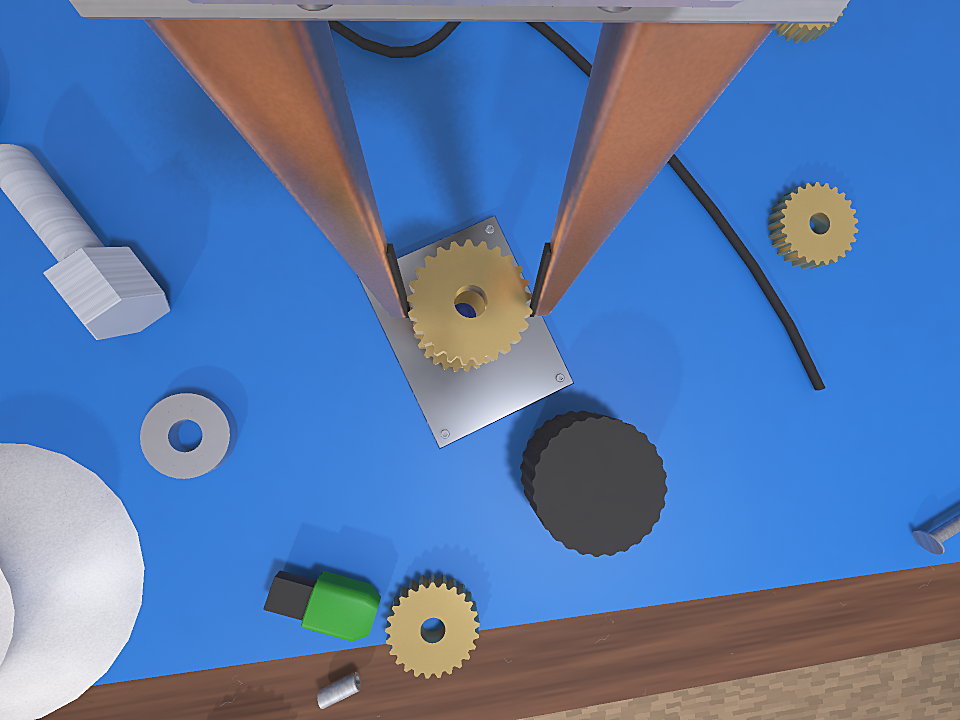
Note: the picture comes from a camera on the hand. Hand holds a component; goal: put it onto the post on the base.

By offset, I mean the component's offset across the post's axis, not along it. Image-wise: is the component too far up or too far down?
Too far up
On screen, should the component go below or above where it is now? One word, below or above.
below
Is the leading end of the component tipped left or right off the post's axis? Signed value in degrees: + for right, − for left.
0
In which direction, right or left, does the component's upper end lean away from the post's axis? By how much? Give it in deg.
0°
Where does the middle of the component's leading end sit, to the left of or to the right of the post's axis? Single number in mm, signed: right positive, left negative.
2
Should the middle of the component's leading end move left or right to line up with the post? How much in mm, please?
Left, 2 mm
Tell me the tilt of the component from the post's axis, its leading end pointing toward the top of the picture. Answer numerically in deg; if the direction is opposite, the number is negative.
-2
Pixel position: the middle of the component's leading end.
x=469, y=306
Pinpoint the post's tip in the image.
x=463, y=315
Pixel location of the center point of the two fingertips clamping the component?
x=470, y=312
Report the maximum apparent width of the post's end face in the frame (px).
18 px
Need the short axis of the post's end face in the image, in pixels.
17 px
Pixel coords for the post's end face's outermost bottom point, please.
x=462, y=324
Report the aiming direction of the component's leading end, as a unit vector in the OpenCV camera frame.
[-0.09, 0.07, 0.99]
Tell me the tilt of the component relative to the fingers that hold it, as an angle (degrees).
20°
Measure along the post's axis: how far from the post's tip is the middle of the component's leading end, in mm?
Can't tell exactly when looking along the axis: roughly 1 to 17 mm. A look from the side would settle it.
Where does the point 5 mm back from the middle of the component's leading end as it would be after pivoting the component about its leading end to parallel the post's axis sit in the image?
x=470, y=304
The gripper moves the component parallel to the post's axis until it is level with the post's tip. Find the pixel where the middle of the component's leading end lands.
x=467, y=310
